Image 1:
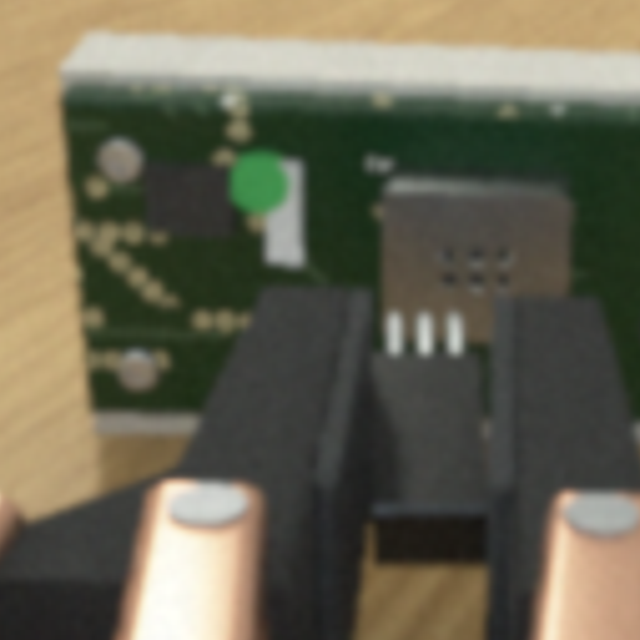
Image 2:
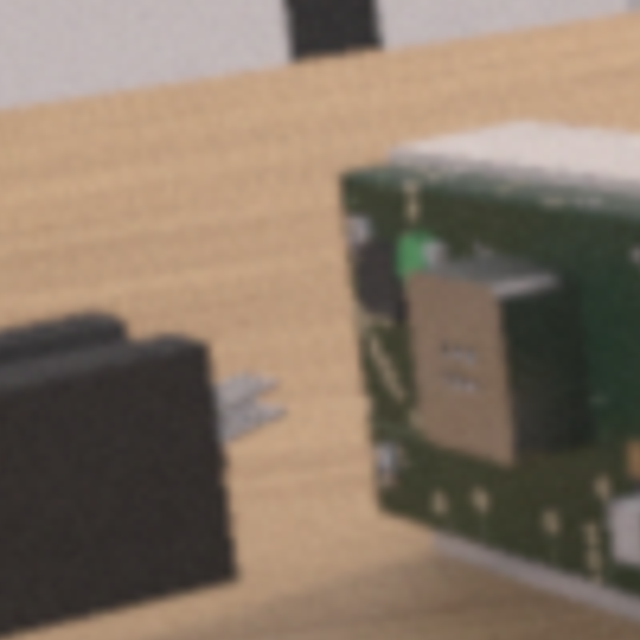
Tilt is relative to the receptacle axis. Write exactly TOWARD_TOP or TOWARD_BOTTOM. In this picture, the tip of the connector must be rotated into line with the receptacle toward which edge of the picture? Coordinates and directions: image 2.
TOWARD_BOTTOM
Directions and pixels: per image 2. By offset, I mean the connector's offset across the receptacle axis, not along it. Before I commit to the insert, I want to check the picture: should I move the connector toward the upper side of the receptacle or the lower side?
Move it toward the lower side in the picture.
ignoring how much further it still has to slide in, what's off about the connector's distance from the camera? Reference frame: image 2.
it's too far
